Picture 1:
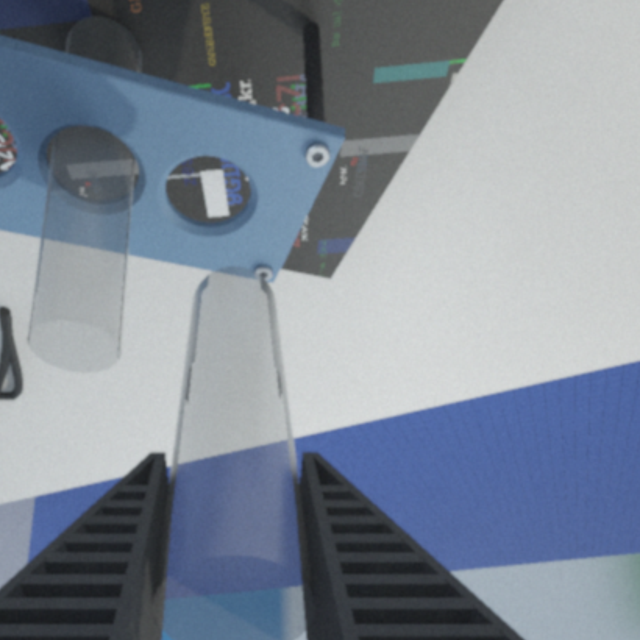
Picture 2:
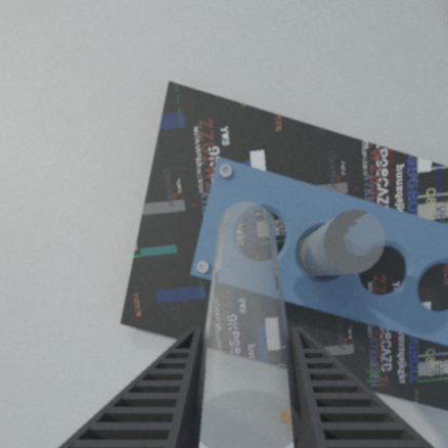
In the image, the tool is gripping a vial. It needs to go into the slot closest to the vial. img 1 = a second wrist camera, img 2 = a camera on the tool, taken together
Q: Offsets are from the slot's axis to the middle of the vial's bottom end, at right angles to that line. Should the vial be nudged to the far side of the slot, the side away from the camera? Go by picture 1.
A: Yes
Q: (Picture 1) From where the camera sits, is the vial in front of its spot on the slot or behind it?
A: in front
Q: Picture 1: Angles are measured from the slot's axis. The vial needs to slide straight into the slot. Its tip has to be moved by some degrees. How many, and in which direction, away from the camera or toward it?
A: 30 degrees, toward the camera.
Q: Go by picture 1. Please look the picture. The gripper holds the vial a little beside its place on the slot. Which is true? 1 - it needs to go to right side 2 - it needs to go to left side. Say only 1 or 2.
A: 2
